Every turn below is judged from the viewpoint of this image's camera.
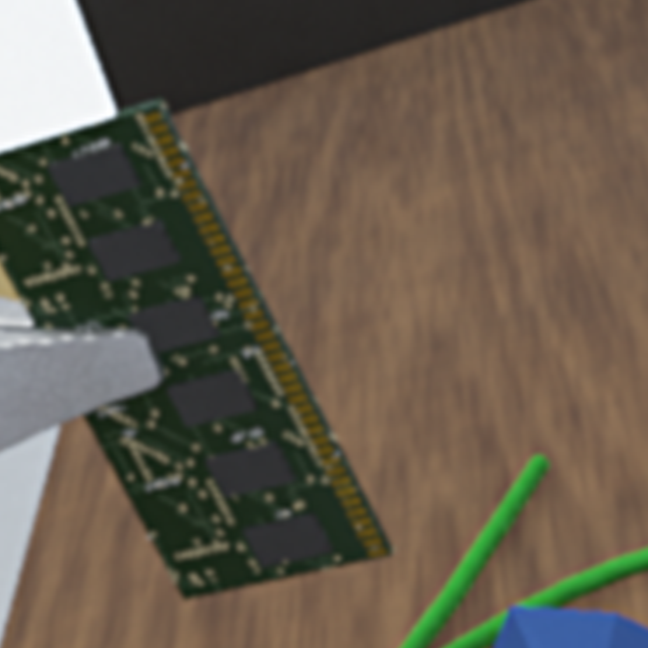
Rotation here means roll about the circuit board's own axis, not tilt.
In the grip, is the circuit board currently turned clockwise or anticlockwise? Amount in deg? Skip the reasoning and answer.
anticlockwise, 5.8°

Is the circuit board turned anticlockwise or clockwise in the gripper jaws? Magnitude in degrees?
anticlockwise, 5.8°

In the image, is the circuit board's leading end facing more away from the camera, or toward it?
toward
